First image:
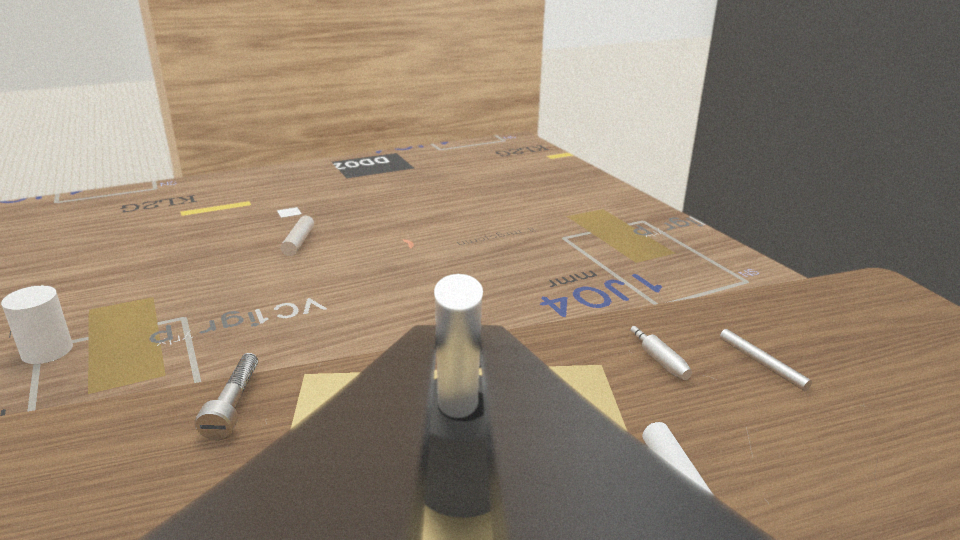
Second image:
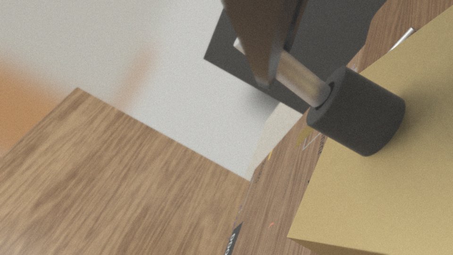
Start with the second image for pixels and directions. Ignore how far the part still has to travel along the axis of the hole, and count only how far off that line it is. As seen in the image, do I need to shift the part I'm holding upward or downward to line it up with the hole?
upward

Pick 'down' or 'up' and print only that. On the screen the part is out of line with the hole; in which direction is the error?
down

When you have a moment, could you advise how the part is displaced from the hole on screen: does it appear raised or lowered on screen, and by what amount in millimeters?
Lowered, 1.0 mm

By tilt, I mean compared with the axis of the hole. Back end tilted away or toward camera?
toward

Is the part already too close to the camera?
Yes

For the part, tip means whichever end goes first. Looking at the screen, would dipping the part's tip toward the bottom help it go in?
No

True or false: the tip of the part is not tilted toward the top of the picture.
True

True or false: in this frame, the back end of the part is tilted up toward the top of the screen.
True
